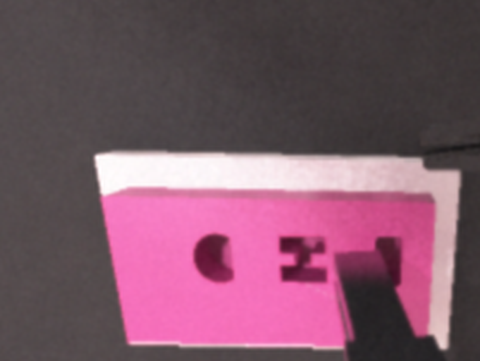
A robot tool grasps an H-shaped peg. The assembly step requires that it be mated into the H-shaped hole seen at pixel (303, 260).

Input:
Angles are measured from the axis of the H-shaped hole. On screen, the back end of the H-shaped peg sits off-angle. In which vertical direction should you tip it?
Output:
Up
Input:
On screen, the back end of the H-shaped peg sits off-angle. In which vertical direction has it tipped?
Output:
Down
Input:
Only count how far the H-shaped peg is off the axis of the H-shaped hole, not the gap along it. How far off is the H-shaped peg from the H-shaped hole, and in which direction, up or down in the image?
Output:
1.5 mm down
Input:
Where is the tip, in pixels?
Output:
(356, 273)
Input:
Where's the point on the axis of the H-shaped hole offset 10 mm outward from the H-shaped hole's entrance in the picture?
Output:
(299, 268)
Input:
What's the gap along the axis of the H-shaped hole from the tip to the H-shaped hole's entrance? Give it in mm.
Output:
Unclear from this far: roughly 0 to 15 mm. A closer look would help.
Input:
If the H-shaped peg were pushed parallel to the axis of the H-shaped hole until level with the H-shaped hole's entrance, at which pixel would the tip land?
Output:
(357, 265)
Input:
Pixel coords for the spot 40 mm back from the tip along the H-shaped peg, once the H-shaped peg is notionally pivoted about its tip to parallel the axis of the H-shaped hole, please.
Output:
(350, 315)
